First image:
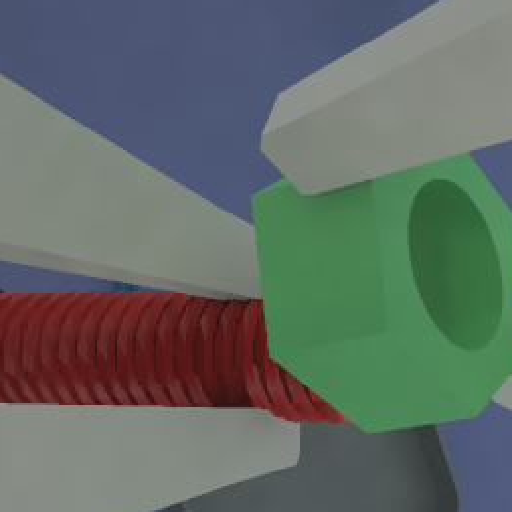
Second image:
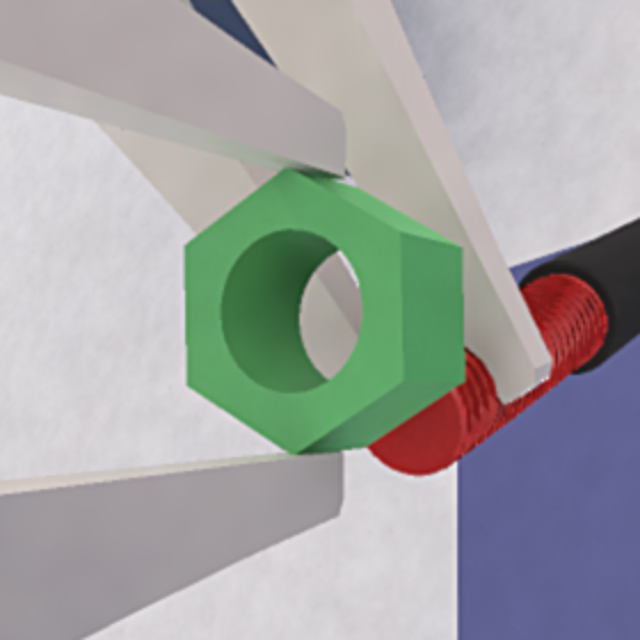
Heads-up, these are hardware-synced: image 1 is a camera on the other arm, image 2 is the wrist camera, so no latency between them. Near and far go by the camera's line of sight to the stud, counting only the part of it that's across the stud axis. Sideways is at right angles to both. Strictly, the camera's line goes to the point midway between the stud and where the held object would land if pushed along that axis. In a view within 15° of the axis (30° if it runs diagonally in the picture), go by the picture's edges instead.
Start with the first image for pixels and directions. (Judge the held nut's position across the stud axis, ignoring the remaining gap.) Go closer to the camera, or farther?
Farther.
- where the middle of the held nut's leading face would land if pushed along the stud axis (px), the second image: [382, 310]
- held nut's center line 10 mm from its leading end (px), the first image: [428, 272]
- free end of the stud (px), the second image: [406, 418]
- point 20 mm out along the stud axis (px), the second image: [310, 478]
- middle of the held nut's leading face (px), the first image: [348, 291]
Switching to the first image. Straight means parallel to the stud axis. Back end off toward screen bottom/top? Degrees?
Toward screen top, 10°
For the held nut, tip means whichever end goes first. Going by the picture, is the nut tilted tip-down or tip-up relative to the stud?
tip-down
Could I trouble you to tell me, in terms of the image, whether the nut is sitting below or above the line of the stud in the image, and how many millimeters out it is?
Above, 7.1 mm
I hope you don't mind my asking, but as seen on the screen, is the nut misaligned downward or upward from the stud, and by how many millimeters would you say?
Upward, 7.1 mm
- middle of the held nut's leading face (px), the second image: [363, 318]
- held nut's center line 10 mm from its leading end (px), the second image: [310, 313]
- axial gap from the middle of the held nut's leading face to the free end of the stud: 4.2 mm
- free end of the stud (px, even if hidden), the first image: [358, 356]
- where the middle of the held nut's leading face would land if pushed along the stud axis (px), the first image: [310, 292]
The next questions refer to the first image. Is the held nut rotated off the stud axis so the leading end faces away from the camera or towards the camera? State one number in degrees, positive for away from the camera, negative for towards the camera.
13
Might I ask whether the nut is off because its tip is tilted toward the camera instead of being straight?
No
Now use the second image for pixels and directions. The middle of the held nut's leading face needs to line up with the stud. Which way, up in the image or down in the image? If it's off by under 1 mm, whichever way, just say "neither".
down
